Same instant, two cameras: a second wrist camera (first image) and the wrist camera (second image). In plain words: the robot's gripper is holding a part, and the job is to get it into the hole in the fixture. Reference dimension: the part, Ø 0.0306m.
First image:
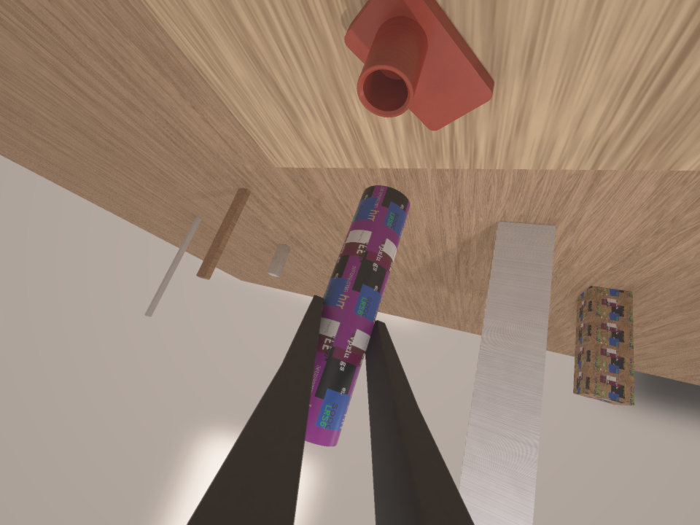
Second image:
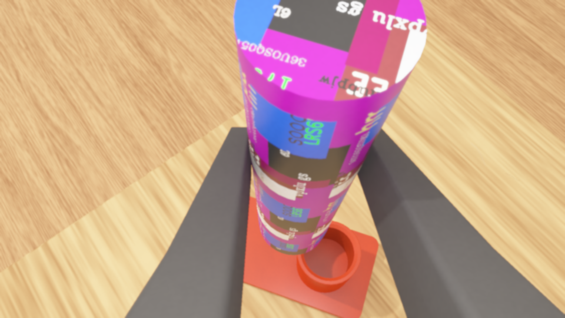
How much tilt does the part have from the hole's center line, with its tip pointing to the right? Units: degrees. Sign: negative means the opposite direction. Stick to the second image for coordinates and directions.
-3

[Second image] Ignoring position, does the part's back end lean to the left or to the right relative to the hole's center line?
Right
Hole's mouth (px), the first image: (384, 93)
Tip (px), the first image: (385, 201)
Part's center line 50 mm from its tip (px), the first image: (360, 273)
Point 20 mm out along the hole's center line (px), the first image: (376, 115)
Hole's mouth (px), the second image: (329, 251)
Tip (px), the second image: (292, 221)
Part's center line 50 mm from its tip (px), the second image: (299, 185)
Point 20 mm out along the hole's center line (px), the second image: (331, 244)
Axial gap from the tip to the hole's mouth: 79 mm
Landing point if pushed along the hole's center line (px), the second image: (292, 253)
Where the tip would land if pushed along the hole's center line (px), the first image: (413, 107)

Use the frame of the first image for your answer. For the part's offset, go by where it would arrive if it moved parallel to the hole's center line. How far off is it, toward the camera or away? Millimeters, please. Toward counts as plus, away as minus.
-3 mm
